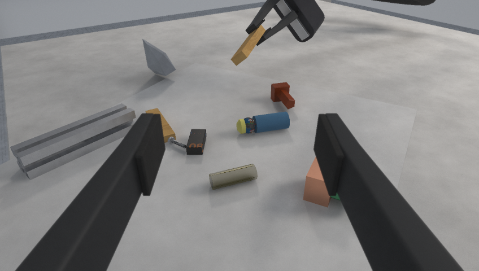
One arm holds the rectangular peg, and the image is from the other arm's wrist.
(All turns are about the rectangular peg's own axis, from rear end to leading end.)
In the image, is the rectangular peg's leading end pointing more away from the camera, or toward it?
Toward
